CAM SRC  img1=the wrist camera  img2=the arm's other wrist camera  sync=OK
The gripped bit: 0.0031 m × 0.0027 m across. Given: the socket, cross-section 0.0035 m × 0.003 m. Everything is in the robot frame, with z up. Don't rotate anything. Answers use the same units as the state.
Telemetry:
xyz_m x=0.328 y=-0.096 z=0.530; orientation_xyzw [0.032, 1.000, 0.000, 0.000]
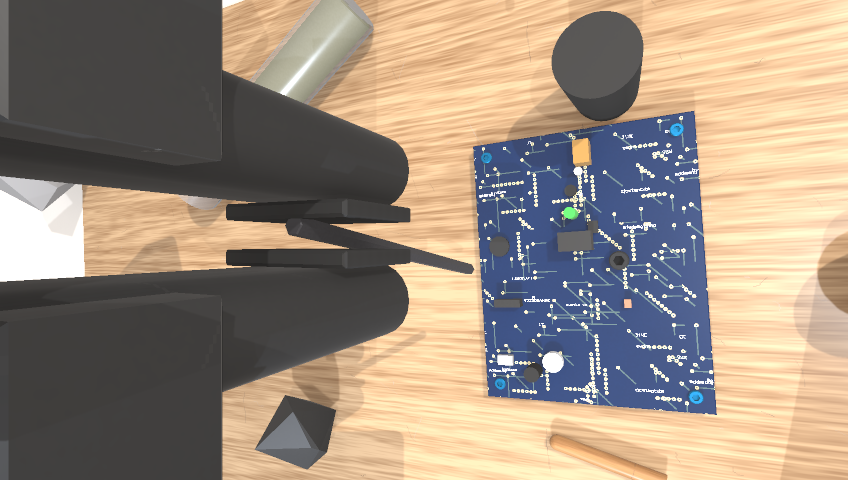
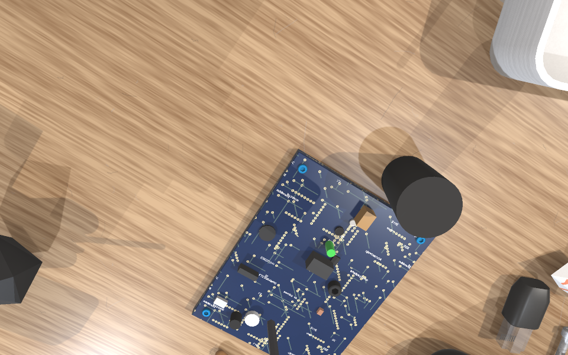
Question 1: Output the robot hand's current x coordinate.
0.328 m
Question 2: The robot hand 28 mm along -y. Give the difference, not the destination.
x=0.000 y=-0.028 z=0.000
